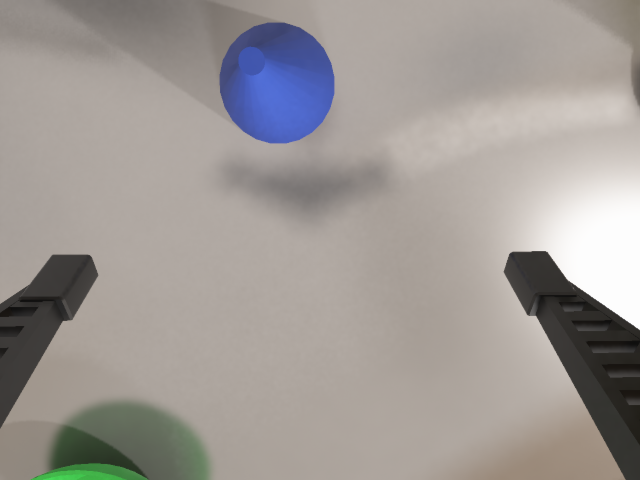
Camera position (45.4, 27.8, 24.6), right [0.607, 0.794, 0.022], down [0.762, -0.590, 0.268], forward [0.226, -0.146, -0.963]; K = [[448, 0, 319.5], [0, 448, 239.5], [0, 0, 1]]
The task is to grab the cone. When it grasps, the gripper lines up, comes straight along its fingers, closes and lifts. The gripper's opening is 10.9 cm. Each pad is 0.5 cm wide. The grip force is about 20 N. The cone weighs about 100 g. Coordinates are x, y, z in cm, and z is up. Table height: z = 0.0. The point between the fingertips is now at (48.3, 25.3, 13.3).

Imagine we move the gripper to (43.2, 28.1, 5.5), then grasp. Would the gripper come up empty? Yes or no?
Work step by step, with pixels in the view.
Open fingertips: (143, 64) and (415, 64)
Their height above the table: 5.5 cm
Way in: clear.
The fingers overlap it by 4.1 cm from their tips.
Width at the pads: 3.3 cm
Once gripped, the pads press on it about 15° from head-on.
Weight: about 100 g
Center of mass: (272, 80)
The pads can hold that.
Answer: No

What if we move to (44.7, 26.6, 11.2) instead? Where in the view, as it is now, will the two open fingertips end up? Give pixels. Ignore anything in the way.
(70, 121) and (446, 121)

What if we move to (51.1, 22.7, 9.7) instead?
(144, 333) and (442, 330)

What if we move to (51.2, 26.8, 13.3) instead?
(209, 312) and (602, 308)

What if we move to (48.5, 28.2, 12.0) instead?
(196, 196) and (575, 194)
